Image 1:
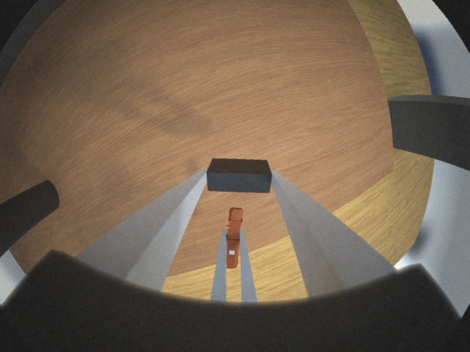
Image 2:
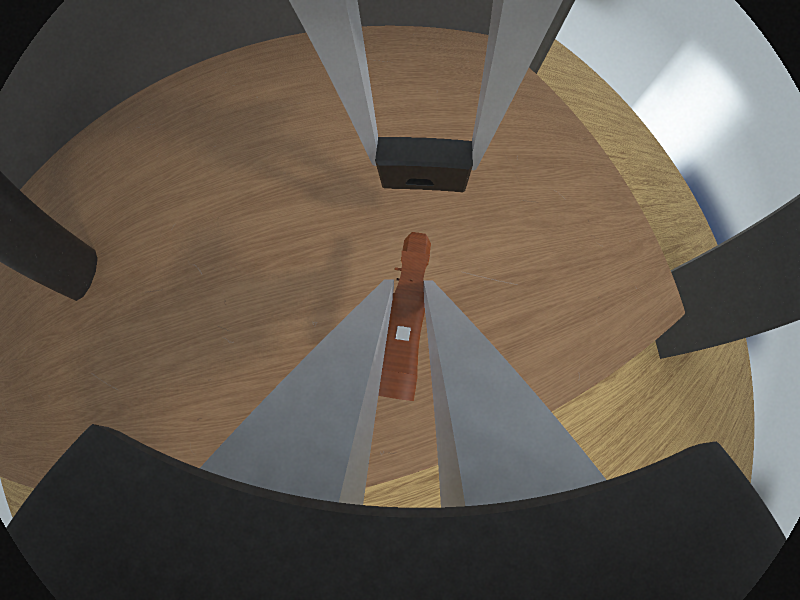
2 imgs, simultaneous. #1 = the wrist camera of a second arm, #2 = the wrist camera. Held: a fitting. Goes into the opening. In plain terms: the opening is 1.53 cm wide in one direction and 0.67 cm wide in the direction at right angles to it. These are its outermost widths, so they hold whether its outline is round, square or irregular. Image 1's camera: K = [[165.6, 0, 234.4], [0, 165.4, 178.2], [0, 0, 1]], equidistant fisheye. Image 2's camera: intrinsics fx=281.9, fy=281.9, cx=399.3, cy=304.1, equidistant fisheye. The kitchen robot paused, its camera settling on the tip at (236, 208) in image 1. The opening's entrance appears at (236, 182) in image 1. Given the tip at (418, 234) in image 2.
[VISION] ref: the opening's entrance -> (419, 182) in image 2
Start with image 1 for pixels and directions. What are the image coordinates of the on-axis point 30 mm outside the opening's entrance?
(235, 209)

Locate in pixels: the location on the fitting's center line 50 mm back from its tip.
(232, 248)

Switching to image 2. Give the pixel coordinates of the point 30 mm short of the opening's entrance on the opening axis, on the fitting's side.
(416, 234)

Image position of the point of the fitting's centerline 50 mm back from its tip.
(403, 332)

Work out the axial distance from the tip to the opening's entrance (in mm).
30 mm

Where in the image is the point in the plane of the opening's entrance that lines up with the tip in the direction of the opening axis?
(421, 183)

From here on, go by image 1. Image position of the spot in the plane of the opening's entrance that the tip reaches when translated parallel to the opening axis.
(237, 181)

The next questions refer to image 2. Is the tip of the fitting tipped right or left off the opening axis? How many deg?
Right, 4.6 deg

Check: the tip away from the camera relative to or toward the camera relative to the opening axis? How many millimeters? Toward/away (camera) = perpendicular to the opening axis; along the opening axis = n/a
Away, 1 mm

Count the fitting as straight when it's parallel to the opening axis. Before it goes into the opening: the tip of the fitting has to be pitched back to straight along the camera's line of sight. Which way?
Toward the lens

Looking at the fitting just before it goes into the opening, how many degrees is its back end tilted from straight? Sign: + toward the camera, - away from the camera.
+12.0°

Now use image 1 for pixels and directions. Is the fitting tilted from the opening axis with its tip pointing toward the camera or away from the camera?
Away

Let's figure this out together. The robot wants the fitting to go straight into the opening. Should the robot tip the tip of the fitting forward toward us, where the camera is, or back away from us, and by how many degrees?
Forward toward us, 12.1 degrees.

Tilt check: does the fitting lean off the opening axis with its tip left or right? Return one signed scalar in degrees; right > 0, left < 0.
+4.4

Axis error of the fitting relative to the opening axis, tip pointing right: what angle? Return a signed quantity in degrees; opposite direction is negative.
+4.4
